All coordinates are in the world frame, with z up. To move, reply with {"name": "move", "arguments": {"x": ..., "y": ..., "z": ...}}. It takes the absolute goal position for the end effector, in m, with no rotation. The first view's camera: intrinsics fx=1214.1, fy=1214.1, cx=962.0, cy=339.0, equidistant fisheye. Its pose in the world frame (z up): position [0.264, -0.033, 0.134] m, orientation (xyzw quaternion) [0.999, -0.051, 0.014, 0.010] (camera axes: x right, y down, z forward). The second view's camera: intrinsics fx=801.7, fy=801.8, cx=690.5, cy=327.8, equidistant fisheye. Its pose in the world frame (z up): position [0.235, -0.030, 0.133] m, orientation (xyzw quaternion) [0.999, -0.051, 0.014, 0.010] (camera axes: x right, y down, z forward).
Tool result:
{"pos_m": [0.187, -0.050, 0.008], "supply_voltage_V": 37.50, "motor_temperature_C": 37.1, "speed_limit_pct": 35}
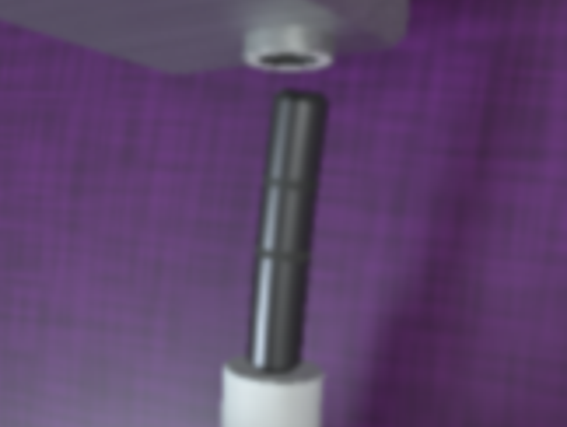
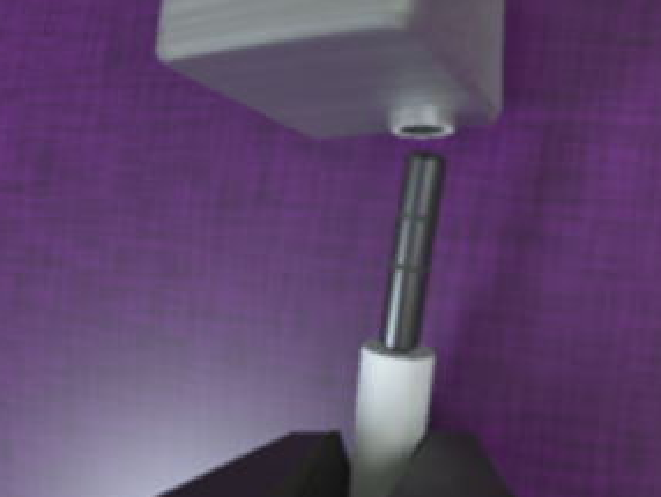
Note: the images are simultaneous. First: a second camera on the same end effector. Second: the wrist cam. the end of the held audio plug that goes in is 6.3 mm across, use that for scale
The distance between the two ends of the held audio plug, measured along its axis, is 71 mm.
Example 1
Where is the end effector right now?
[0.187, -0.050, 0.008]
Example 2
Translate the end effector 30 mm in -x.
{"name": "move", "arguments": {"x": 0.157, "y": -0.050, "z": 0.008}}
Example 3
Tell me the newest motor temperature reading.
37.1 C
